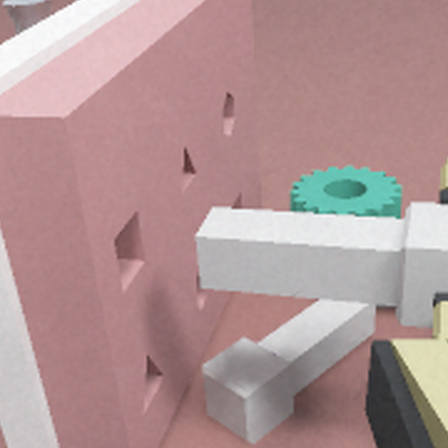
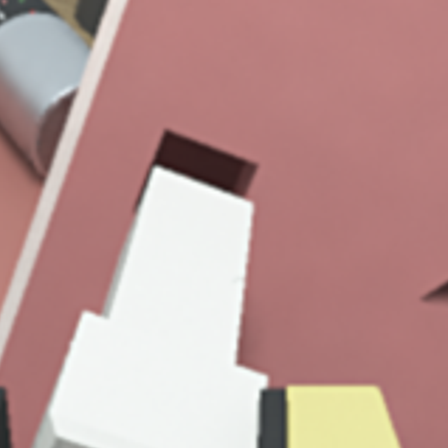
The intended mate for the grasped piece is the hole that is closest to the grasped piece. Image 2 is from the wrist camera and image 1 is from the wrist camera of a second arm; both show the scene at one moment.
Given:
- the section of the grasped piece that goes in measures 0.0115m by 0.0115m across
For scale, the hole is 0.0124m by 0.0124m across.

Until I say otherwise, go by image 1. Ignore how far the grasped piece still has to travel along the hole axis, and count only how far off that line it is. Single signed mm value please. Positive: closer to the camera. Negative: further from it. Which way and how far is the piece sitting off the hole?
1.7
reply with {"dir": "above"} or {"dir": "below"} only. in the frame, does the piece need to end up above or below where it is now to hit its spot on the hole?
{"dir": "below"}
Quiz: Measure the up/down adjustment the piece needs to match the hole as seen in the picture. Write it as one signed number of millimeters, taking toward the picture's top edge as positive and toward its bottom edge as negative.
-2.0 mm
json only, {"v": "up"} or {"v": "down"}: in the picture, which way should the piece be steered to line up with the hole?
{"v": "down"}
